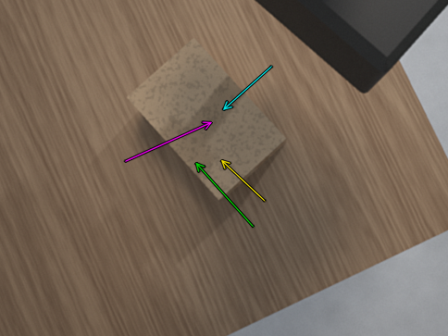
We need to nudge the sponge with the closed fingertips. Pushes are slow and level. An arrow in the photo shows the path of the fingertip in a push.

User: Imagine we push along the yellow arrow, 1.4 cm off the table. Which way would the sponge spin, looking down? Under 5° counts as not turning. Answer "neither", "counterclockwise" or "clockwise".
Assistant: clockwise
